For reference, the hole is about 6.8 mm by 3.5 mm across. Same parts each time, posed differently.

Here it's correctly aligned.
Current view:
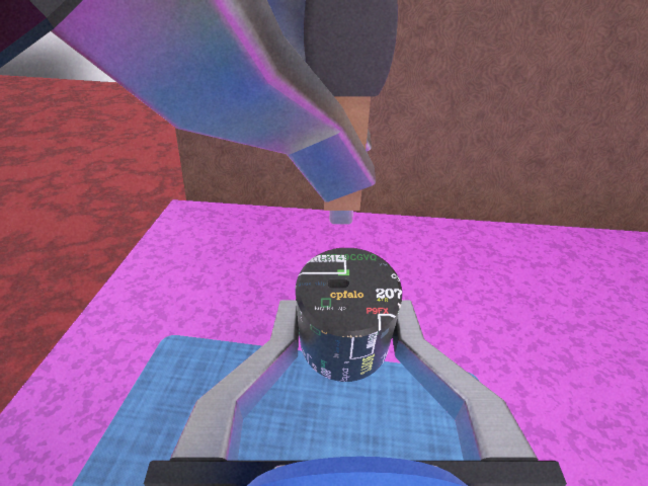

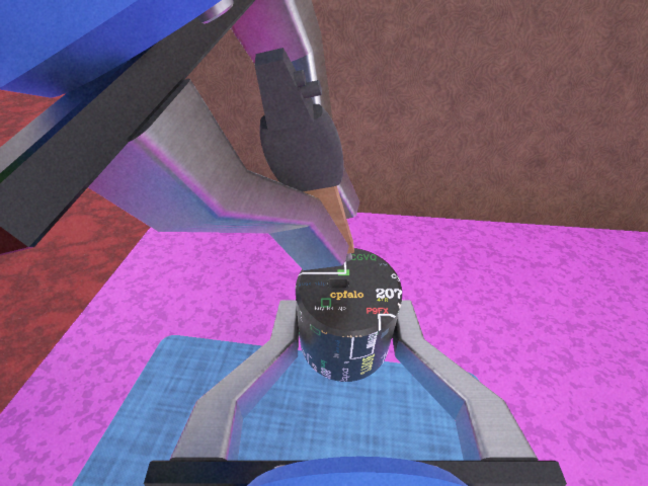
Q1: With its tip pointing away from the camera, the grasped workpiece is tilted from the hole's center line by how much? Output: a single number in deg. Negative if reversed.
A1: +9.3

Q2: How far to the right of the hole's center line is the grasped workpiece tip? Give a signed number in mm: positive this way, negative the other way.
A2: +0.9

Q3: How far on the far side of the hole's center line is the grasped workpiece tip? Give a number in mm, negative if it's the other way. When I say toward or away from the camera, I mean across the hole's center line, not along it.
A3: +3.6

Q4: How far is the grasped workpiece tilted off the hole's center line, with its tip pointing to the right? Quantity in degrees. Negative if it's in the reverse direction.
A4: +11.7

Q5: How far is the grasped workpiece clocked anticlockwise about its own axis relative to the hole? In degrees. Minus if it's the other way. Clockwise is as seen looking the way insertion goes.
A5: +1.3

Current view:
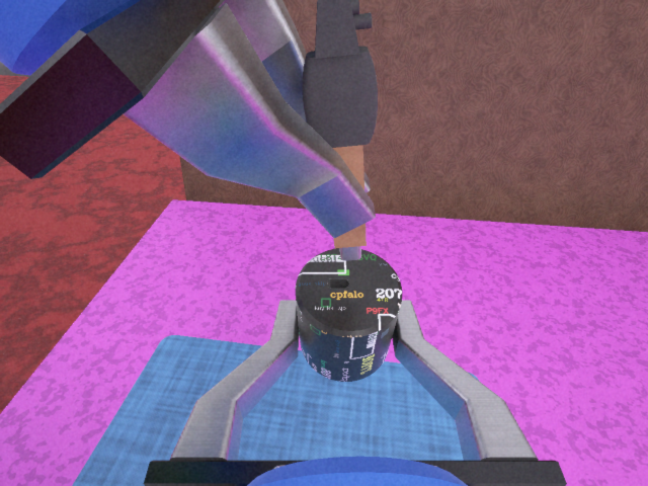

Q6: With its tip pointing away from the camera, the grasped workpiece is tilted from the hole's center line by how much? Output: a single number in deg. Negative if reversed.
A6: -8.4

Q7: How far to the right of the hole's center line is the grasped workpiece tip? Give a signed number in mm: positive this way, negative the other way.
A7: +3.3

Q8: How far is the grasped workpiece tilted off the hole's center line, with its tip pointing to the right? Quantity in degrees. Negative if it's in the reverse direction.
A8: +6.1

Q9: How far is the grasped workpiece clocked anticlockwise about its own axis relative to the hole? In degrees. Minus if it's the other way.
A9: +1.5

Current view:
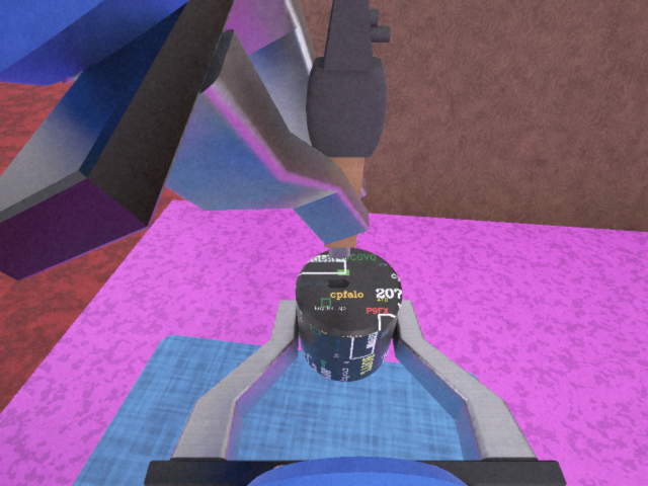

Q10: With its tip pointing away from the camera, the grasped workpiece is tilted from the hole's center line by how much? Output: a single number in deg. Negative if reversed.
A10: -0.1

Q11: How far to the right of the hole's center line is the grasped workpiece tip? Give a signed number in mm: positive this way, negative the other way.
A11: -0.1

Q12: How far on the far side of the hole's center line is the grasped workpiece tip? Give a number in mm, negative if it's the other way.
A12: -0.1

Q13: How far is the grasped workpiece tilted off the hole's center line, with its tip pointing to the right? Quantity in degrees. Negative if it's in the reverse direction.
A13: 0.0

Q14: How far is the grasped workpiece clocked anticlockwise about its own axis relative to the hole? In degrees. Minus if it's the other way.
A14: 0.0

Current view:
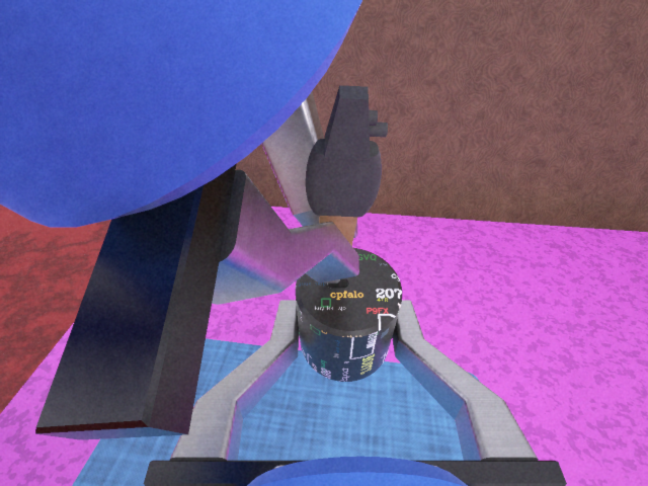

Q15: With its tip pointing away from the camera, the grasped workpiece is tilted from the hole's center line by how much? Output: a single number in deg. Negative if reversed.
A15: +7.9

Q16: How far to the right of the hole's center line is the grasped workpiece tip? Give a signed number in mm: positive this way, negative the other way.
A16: -2.5

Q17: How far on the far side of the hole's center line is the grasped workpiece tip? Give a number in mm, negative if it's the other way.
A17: 0.0

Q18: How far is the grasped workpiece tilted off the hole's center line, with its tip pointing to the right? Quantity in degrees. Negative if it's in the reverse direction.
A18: -2.9

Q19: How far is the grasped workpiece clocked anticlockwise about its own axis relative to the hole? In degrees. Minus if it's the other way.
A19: -0.8

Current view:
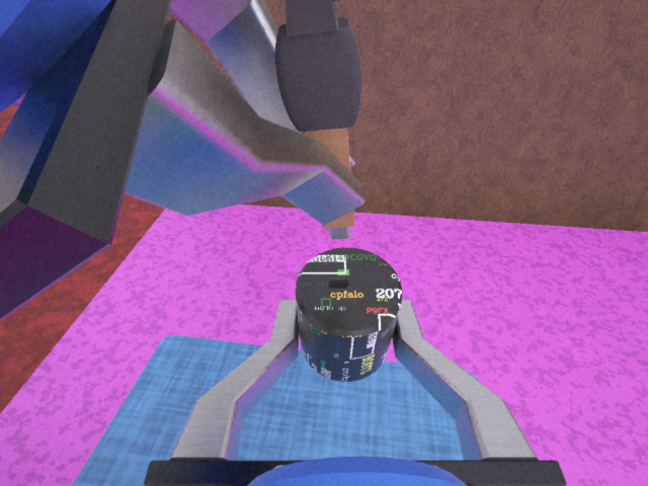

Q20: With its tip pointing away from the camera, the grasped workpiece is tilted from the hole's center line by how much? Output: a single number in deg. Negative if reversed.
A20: +0.9

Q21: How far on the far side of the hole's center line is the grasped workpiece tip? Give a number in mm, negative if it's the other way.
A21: +1.8

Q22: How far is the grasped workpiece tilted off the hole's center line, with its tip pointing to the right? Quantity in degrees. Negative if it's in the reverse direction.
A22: +6.6

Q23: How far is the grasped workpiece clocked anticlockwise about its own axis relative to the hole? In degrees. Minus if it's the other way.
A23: -1.3

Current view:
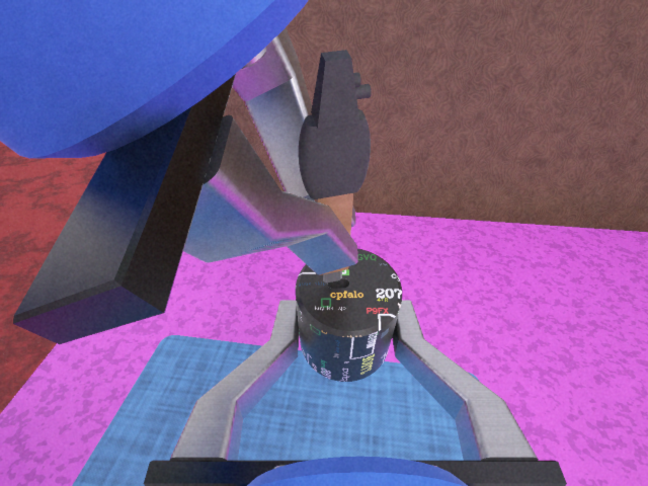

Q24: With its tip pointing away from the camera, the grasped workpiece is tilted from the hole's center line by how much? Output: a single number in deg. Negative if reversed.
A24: -0.5

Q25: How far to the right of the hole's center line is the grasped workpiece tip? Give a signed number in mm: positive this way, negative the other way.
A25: -1.9

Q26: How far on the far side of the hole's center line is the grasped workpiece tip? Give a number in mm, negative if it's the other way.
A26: -0.2

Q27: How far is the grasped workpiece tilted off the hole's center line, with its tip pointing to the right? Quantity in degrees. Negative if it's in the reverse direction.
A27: +0.3

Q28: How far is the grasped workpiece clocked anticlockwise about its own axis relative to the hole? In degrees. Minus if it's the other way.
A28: +13.7

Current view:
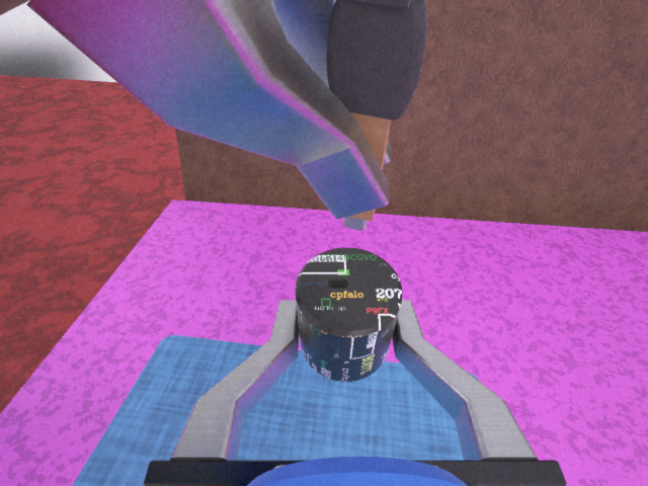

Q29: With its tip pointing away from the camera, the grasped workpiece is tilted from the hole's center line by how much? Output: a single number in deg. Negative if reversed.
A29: +5.7

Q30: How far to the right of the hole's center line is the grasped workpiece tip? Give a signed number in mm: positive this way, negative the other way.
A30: +3.5

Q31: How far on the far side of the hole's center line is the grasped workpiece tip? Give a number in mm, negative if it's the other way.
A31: -0.9

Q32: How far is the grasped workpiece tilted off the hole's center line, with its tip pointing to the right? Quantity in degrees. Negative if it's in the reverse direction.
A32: -1.0

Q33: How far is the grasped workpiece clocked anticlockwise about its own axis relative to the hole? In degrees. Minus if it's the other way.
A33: -16.2
